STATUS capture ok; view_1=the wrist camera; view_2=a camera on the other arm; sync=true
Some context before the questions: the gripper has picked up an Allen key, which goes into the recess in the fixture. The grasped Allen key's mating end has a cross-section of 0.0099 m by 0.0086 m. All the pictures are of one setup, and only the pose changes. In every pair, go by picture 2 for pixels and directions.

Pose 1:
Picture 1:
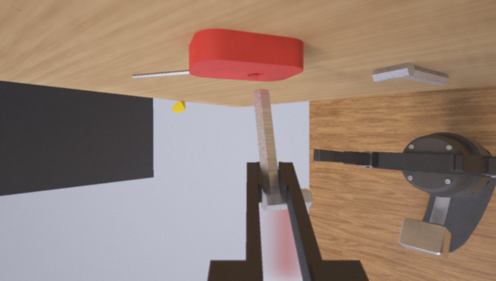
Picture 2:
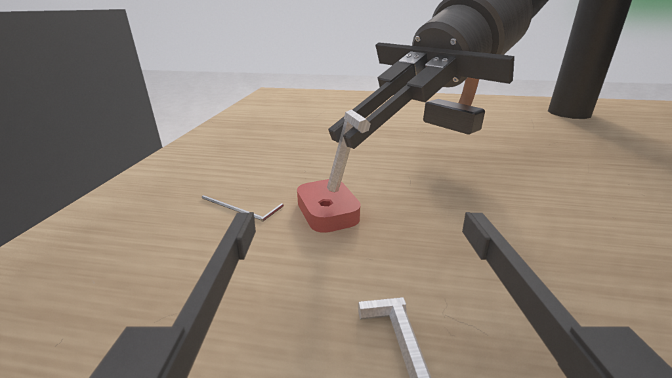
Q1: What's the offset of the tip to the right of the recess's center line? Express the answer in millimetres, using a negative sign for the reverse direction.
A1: 5.5
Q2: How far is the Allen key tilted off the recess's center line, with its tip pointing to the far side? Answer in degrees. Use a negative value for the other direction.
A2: -6
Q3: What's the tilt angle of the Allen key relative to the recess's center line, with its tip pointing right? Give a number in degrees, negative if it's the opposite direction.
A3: -15
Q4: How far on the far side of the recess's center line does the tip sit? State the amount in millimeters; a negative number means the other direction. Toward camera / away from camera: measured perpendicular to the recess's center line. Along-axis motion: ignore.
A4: 1.9
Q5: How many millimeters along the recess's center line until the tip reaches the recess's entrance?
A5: 10.4 mm

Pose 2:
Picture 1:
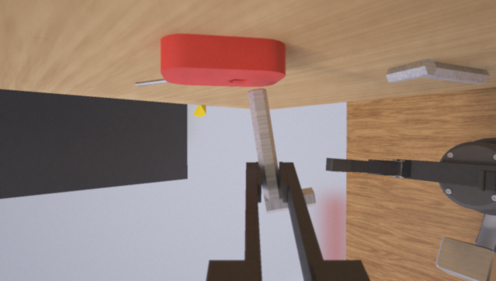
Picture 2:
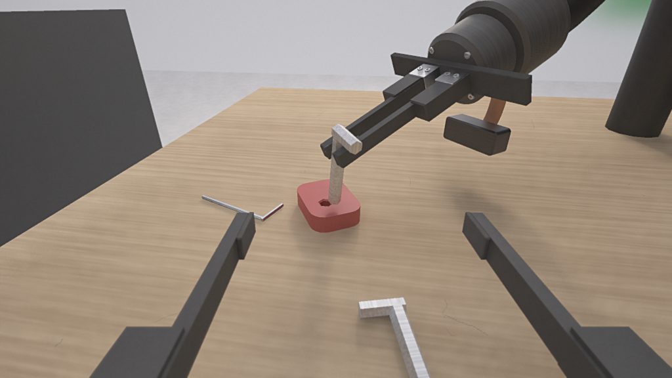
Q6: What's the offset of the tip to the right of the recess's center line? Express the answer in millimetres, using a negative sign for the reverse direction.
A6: 6.9
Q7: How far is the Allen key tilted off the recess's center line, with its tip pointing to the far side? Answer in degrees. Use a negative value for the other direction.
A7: 8
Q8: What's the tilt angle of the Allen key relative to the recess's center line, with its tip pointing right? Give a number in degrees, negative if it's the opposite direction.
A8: -4
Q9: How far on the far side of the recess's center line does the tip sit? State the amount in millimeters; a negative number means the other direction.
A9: -6.5
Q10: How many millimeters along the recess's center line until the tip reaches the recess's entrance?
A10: 5.0 mm
